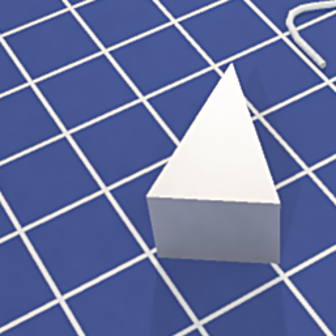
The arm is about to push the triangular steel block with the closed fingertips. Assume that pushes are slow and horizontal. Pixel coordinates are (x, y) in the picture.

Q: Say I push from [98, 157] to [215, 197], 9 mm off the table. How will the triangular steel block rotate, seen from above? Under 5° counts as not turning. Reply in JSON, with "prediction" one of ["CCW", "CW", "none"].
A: {"prediction": "none"}
